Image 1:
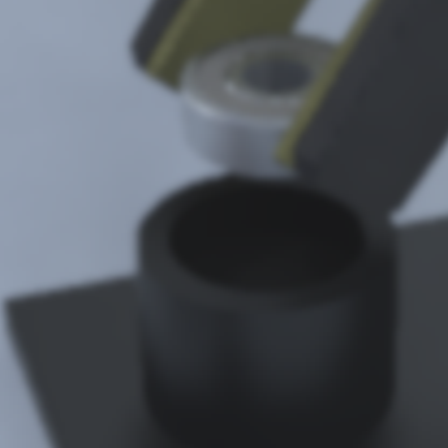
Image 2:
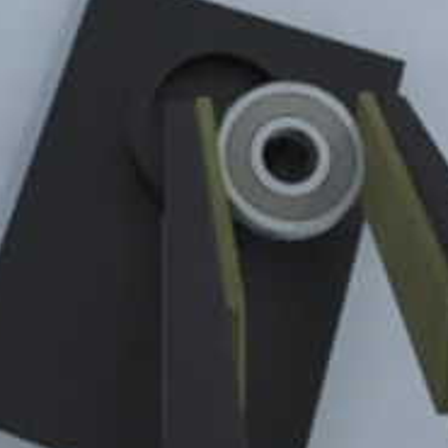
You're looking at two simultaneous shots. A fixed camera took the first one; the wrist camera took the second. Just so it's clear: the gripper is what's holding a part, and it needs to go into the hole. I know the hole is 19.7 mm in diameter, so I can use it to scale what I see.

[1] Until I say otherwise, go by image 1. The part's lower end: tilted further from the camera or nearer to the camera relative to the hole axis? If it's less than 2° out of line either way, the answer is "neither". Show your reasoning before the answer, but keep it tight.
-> If it were straight, the part would be seen about 60° from end-on
It's seen about 60° from end-on
Its top leans 60 - 60 = 0°
=> neither

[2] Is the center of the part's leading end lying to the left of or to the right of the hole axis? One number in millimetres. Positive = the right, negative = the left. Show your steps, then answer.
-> Lower end at (277, 126), hole at (266, 236)
Gap along the axis ≈ 6.3 mm
Pushed straight in, it lands at (278, 179)
Its miss has a component of 13.2 px to the right
Scale that way ≈ 9.9 px/mm
Offset = 13.2 / 9.9 = 1.3 mm
=> +1.3

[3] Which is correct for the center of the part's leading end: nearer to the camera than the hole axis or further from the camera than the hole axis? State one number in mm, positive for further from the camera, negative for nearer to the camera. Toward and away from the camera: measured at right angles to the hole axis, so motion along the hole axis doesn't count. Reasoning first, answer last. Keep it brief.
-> Image 1: lower end at (277, 126), hole at (266, 236)
Image 2: lower end at (284, 164), hole at (220, 120)
Let g be the gap along the axis, d the offset away from image 1's camera, and s the offset to the right in image 1
s ≈ 1.3 mm
In image 1 it looks 11.2 mm out along the axis: 0.84 g + 0.55 d = 11.2
In image 2 it looks 9.8 mm across the axis (right is positive): 0.95 d - 0.31 s = 9.8
Solving: g = 6.3 mm, d = 10.7 mm
=> +10.7

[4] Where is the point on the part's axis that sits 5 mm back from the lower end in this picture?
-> (277, 83)

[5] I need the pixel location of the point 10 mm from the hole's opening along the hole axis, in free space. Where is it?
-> (264, 150)

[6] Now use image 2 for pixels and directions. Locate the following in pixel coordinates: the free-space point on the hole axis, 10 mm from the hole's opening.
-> (225, 103)

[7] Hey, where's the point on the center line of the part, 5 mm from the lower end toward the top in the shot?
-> (289, 157)

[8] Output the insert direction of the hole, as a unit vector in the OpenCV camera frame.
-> [0.05, 0.35, 0.93]

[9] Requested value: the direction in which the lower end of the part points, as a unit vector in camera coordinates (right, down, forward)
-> [0.05, 0.35, 0.93]

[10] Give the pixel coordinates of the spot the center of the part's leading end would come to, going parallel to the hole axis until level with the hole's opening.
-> (279, 172)
